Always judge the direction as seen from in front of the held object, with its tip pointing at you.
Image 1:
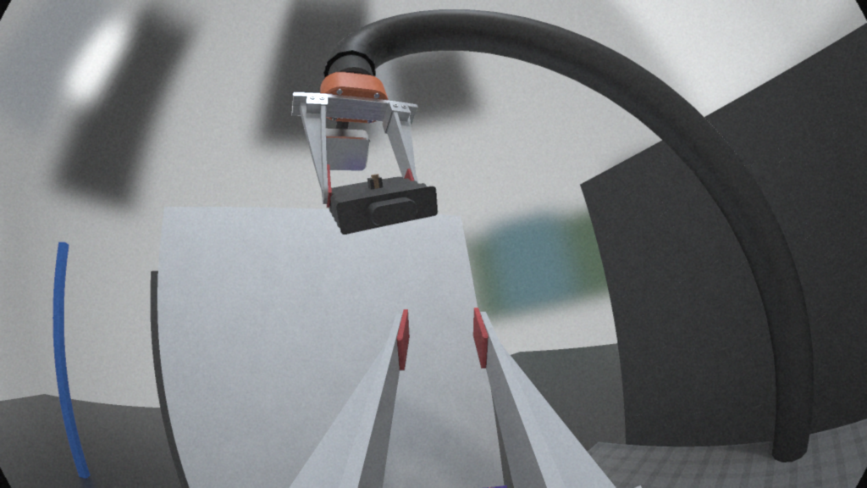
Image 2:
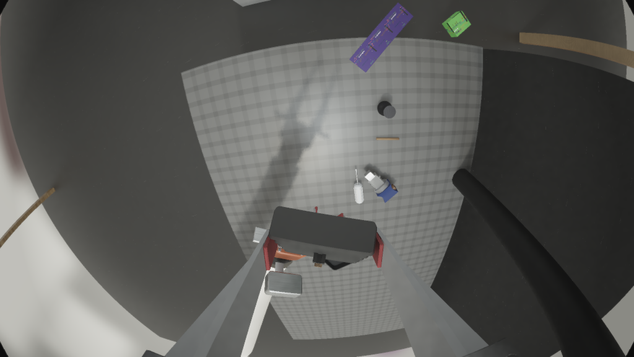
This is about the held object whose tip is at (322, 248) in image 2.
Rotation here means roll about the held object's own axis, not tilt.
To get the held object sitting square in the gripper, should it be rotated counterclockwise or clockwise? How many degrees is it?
Clockwise, 11°
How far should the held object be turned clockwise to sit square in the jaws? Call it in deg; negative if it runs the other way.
11
